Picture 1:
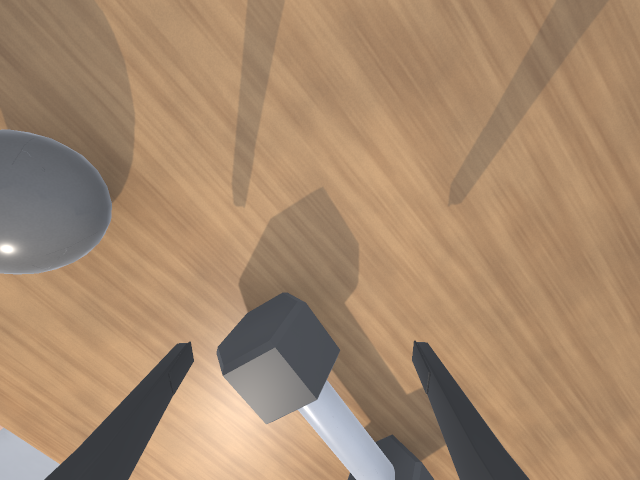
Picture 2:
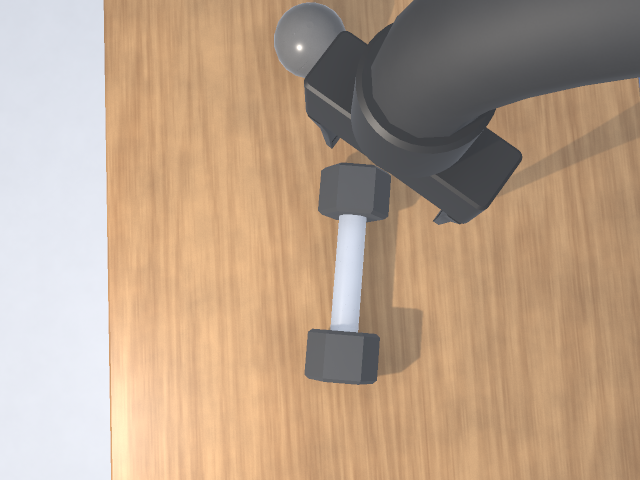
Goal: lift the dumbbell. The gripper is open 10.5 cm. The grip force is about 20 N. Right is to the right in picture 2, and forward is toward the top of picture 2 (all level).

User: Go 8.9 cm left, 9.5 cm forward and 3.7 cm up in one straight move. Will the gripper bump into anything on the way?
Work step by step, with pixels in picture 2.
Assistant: Path of the gripper's tip: [385, 179] to [279, 56]
Height above the table: 5.2 cm to 8.9 cm
Nothing is in the way.
Answer: No.
